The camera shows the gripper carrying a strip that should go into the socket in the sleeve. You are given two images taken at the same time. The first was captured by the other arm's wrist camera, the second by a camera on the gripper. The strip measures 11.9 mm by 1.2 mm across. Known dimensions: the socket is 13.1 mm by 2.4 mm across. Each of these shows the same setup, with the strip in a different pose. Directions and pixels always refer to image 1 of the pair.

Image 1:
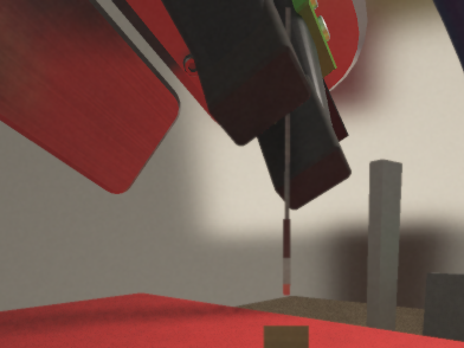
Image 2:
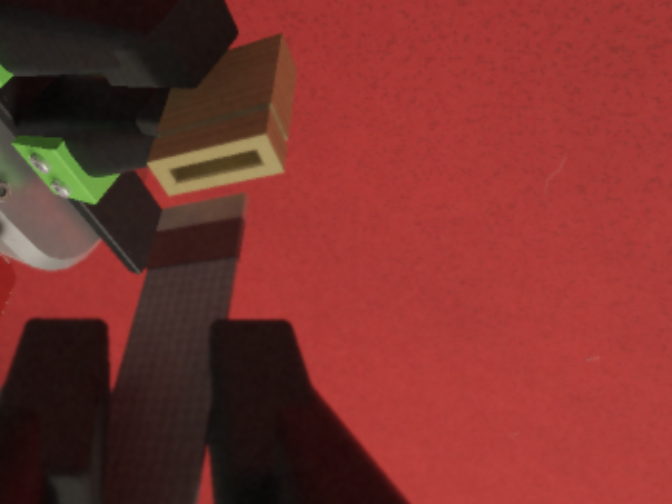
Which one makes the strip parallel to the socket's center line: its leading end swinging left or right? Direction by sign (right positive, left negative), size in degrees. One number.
0
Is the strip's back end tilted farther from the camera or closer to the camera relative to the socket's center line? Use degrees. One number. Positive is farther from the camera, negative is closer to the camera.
0
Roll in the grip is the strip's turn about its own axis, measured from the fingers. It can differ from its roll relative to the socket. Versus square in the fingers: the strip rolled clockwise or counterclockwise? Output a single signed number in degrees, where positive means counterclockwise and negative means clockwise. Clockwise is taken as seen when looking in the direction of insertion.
29
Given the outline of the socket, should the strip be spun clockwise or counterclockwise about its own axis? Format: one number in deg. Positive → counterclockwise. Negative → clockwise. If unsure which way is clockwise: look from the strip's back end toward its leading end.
0
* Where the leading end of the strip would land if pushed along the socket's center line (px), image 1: (286, 328)
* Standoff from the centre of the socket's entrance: 7 mm

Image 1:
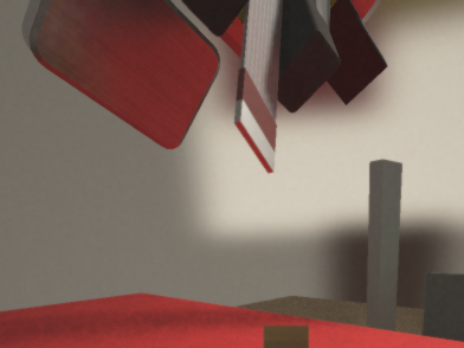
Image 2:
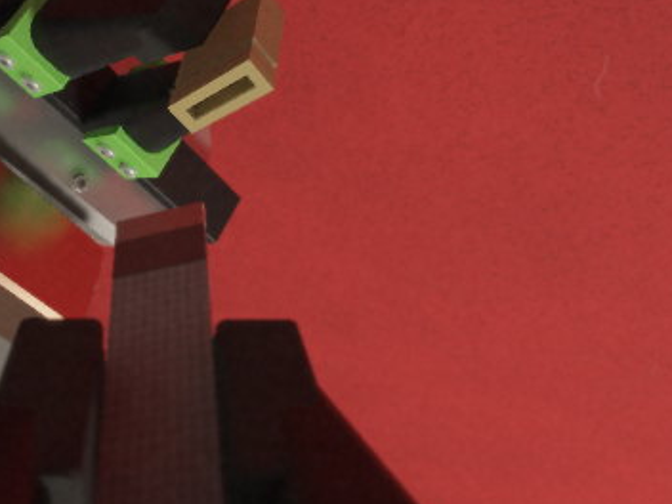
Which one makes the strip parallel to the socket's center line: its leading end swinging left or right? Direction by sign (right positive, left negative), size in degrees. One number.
3
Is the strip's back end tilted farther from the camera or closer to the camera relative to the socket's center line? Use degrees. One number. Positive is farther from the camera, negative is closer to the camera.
13
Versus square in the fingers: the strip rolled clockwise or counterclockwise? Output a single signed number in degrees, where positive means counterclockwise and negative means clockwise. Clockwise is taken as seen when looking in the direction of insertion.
18
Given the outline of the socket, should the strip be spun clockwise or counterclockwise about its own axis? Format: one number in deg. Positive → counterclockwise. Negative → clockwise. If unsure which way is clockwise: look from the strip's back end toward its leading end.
24
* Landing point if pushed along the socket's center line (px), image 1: (254, 328)
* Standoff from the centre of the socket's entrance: 30 mm

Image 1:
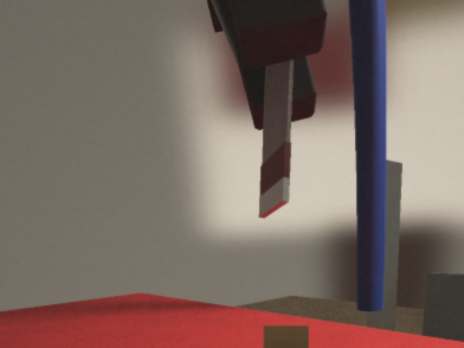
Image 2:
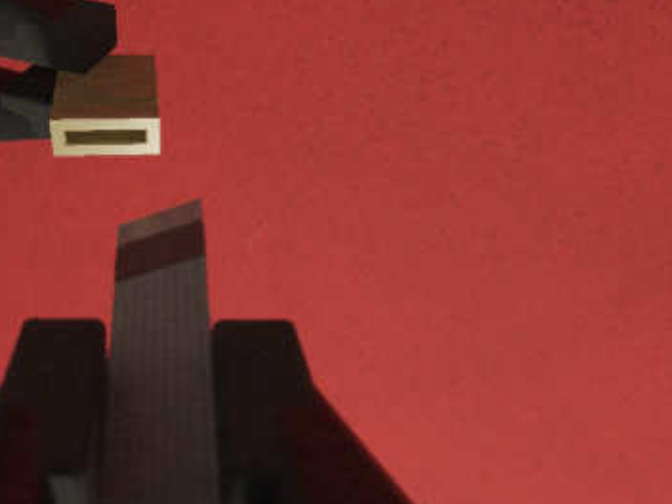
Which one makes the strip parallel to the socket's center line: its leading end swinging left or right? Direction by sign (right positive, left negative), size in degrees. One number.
2
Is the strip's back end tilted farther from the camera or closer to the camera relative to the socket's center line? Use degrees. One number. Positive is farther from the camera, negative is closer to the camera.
-3
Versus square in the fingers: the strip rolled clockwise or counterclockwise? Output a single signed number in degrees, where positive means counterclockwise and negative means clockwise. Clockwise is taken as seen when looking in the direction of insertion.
25
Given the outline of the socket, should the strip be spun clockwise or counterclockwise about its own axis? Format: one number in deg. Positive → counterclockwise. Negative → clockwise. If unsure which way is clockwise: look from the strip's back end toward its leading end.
-25
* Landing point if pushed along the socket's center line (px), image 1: (272, 330)
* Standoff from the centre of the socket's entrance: 23 mm

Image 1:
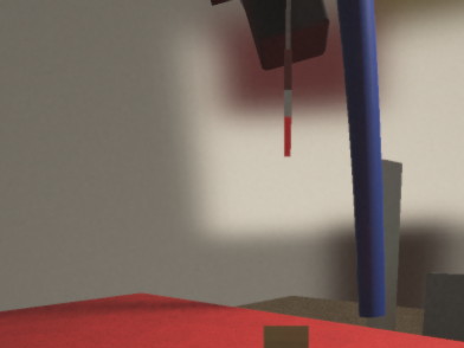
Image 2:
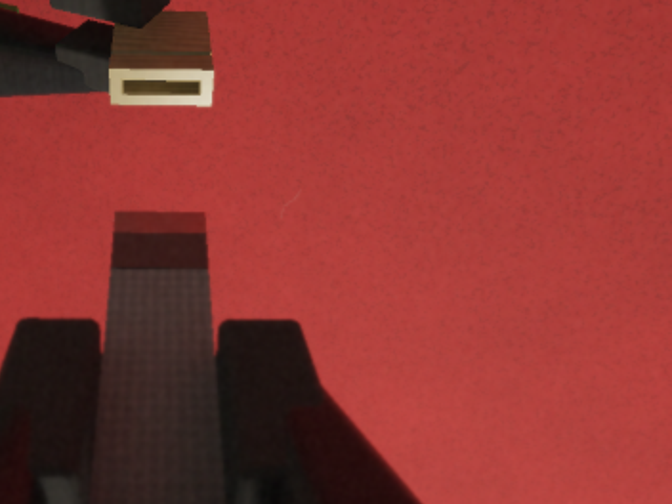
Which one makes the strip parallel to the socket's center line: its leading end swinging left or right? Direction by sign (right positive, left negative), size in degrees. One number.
0
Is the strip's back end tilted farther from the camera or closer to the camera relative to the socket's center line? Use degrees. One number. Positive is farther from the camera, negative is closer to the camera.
0
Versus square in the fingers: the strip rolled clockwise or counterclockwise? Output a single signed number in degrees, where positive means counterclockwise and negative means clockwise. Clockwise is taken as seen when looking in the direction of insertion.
0
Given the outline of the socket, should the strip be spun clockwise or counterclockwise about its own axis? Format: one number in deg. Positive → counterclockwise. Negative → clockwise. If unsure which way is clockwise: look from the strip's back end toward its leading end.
0
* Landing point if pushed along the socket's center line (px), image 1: (286, 328)
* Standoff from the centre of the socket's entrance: 32 mm

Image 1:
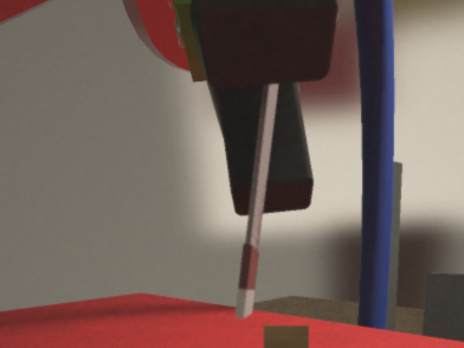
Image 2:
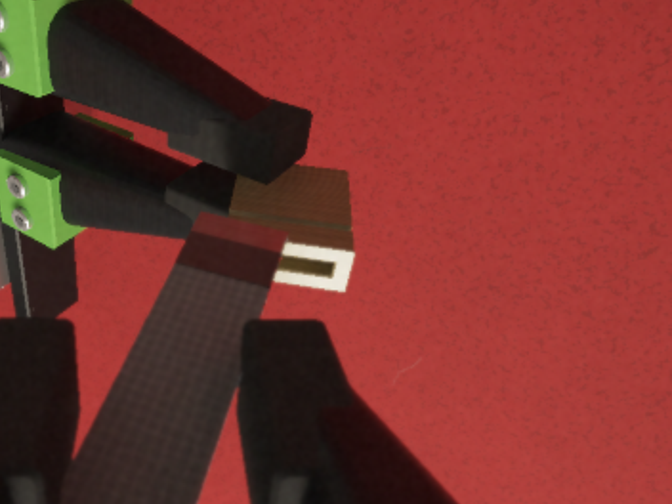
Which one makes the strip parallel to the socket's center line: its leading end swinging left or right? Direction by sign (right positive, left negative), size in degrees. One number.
7
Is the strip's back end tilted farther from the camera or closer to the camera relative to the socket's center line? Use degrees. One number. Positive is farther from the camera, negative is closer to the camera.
-10
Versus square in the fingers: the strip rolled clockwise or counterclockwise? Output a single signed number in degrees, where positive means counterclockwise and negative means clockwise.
1
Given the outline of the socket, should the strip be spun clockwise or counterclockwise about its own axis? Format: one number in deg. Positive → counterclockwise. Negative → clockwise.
0
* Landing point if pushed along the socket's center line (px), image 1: (244, 326)
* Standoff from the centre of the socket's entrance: 2 mm

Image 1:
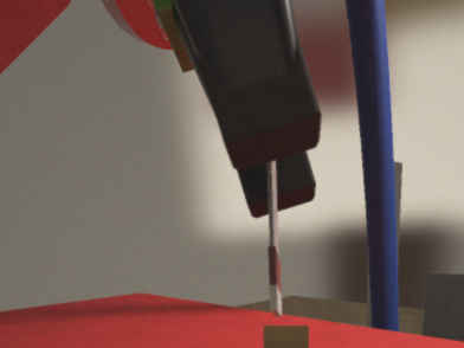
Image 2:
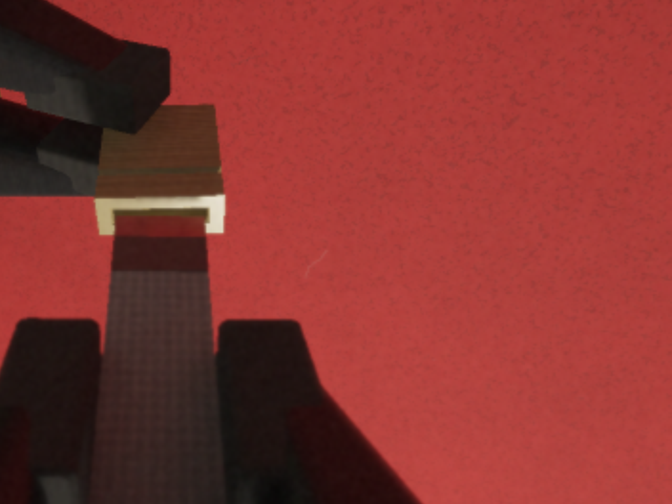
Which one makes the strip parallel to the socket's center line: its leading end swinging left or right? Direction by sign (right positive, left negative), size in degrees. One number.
-2
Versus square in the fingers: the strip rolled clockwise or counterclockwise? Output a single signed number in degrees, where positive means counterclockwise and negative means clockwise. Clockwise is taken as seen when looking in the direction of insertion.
0
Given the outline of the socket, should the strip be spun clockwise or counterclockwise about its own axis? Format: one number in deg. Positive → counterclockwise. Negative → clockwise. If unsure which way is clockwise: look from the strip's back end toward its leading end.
2
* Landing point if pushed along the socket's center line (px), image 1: (276, 328)
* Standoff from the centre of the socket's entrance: 2 mm
